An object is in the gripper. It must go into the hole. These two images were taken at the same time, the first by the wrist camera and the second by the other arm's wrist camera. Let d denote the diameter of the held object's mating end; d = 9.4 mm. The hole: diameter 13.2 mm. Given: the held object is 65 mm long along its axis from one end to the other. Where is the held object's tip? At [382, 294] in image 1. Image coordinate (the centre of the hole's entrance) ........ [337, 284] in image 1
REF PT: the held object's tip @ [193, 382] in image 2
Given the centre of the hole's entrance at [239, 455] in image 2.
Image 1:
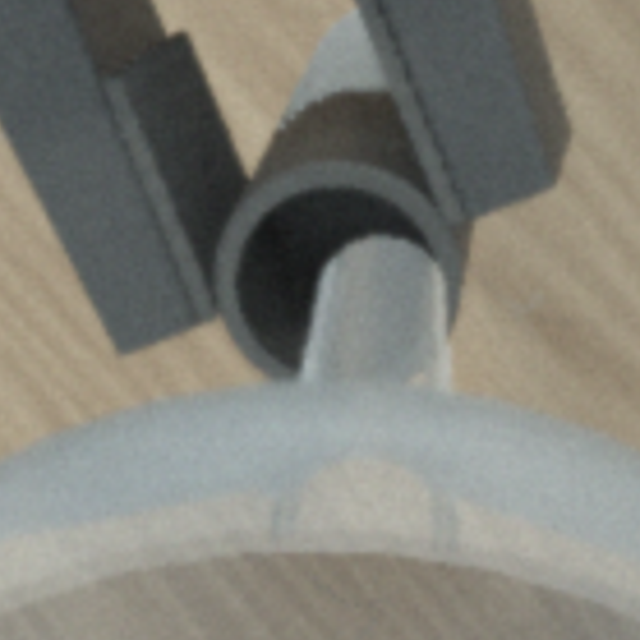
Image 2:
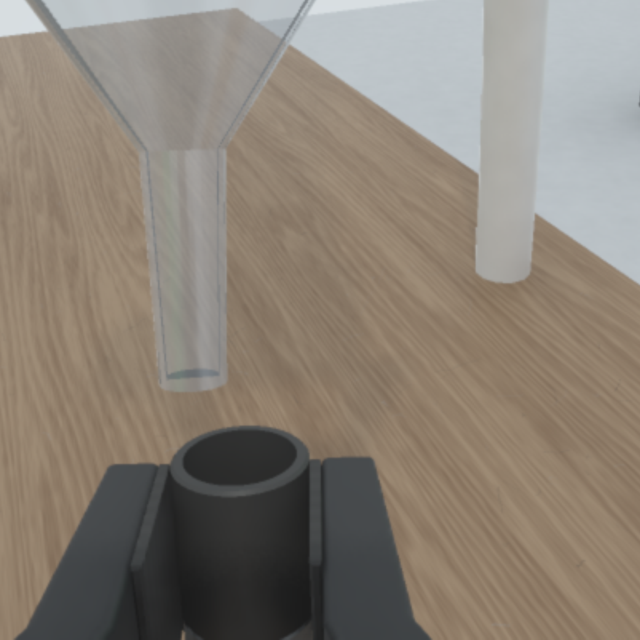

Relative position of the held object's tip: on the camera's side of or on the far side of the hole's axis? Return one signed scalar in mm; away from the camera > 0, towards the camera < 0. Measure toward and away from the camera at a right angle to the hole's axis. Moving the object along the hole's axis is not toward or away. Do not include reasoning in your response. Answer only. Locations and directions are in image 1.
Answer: -4
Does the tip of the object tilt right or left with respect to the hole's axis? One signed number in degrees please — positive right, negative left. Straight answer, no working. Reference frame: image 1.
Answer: -5.2
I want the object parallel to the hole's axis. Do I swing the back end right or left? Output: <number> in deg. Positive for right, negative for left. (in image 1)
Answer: -5.2
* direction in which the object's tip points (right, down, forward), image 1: [-0.03, -0.30, 0.95]
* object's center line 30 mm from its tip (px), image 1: [361, 573]
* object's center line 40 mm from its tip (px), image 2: [175, 17]
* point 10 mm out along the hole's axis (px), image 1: [319, 337]
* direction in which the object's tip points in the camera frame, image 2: [0.04, 1.00, 0.09]
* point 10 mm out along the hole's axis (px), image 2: [234, 374]
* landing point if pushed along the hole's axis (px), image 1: [395, 244]
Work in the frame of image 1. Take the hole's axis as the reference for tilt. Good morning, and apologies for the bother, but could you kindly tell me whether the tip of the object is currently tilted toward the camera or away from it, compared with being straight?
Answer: Toward
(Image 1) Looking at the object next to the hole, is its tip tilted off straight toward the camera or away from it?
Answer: Its tip is tilted off toward the camera.
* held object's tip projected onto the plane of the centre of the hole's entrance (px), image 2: [199, 461]
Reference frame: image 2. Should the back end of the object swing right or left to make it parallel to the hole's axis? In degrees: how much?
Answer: left, 1.4°
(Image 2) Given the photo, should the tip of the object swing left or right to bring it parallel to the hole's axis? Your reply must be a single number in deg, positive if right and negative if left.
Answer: 1.4
